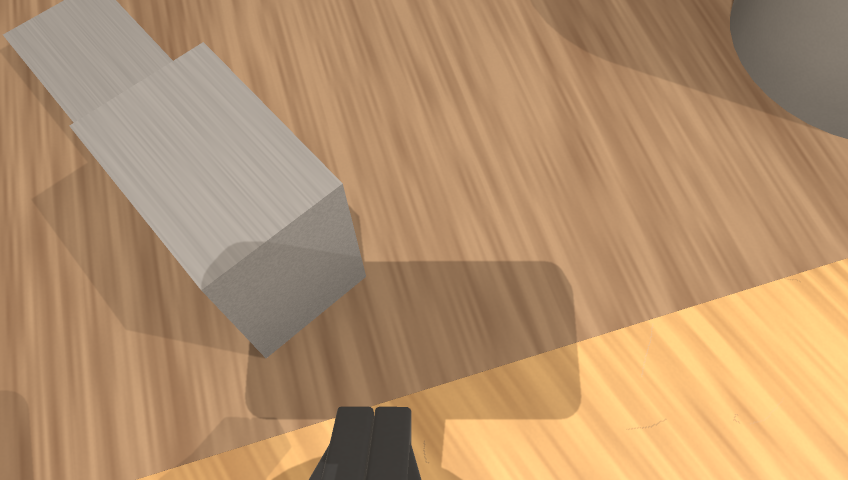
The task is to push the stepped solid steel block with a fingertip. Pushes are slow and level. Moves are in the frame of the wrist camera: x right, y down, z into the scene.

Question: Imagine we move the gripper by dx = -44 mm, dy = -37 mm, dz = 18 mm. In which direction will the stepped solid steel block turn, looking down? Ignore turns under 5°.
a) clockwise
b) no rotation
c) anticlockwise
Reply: a
